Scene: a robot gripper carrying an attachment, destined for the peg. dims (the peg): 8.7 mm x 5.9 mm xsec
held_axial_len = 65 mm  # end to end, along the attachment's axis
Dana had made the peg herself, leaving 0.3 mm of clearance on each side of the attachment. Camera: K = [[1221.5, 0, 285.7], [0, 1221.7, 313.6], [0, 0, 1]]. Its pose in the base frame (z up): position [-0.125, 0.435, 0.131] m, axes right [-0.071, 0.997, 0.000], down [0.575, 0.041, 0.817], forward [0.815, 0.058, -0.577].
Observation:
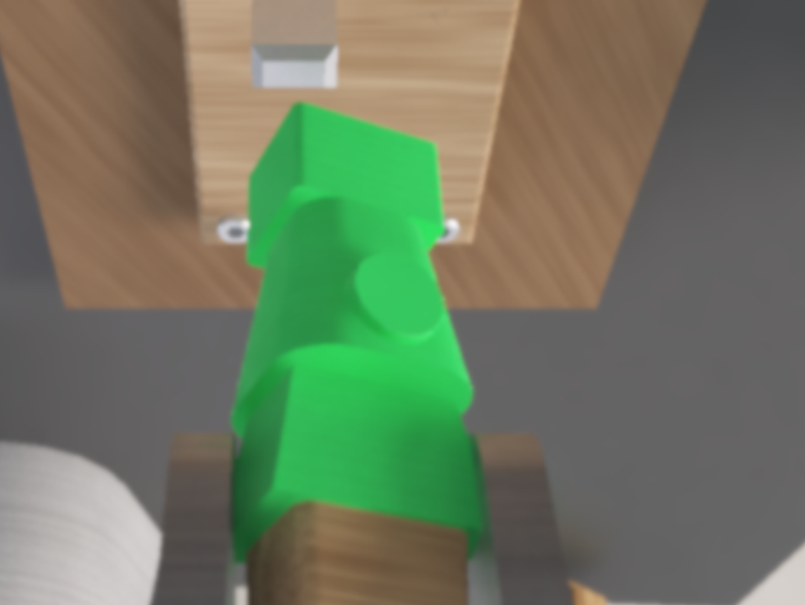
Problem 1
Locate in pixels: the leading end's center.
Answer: (340, 160)
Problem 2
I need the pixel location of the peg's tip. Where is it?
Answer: (294, 74)
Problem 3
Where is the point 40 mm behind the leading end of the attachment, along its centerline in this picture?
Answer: (353, 536)
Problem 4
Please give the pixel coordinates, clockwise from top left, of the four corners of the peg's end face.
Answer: (262, 61), (325, 61), (324, 87), (263, 87)
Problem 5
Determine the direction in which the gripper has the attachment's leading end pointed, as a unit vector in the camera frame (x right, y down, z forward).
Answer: [0.00, -0.82, 0.58]
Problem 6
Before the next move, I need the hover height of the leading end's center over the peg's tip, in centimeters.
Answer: 1.01 cm
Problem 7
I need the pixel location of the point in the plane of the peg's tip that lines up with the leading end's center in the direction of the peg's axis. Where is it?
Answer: (338, 87)
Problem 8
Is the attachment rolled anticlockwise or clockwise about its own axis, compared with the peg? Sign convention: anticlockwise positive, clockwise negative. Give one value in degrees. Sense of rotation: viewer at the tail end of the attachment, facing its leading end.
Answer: -23
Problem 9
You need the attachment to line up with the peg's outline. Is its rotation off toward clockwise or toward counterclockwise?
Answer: It's off toward clockwise.
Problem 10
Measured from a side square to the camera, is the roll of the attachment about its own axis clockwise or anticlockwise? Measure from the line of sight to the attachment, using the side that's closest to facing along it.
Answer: Clockwise
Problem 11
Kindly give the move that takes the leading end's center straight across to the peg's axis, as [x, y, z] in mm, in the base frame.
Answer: [-1.5, -4.7, 0.0]
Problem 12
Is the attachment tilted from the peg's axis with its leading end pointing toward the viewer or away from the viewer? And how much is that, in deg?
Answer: 0°
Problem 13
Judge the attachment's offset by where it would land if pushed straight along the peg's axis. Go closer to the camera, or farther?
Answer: Closer.
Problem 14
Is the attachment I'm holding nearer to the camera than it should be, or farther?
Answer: It's farther than it should be.
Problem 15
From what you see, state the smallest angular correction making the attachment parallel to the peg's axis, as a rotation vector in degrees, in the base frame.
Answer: [0, 0, 0]
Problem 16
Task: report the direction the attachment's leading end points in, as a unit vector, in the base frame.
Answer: [0.00, 0.00, -1.00]
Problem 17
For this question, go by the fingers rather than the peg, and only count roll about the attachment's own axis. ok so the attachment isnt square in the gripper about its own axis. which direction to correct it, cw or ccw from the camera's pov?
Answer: ccw
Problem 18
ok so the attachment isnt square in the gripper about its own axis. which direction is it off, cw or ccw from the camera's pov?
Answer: cw
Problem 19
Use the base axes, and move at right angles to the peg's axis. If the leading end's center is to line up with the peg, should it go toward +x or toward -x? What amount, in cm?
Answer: -x, 0.15 cm
